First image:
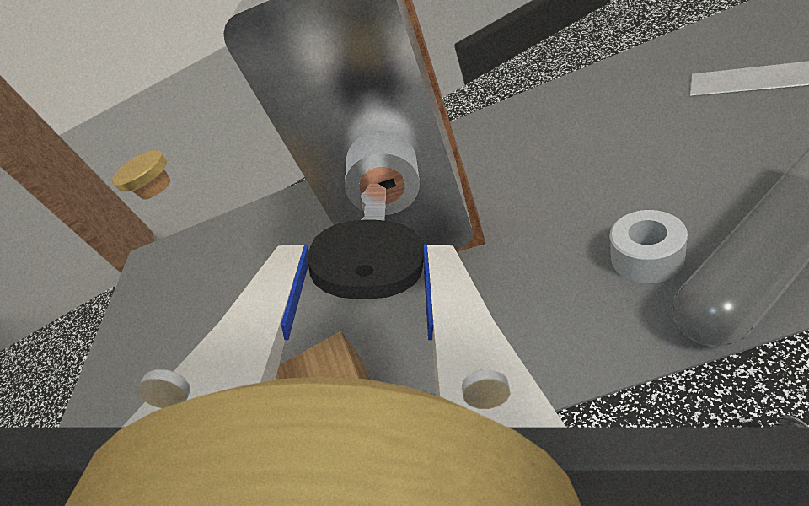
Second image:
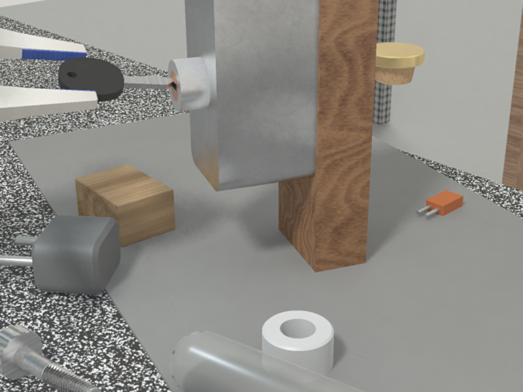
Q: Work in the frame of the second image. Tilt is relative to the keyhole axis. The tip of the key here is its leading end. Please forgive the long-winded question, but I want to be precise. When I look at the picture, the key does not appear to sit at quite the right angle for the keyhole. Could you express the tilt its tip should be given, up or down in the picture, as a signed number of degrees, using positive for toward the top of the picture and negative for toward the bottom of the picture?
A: +8.2°
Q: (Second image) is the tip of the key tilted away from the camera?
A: yes
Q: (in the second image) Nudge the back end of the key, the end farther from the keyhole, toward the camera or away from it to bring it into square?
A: Away from it
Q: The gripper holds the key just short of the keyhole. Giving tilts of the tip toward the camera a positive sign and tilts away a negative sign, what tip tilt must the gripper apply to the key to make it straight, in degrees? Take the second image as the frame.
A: +2.6°
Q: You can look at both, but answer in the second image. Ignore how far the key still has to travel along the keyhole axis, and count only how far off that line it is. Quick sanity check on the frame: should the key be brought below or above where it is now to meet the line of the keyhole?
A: Below
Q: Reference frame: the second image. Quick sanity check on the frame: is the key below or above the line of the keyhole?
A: Above
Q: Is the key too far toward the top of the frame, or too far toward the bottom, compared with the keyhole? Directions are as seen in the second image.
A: Too far toward the top
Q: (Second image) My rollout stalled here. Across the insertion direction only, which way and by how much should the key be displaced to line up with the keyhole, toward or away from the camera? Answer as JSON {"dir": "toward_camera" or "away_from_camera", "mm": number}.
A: {"dir": "toward_camera", "mm": 2.0}
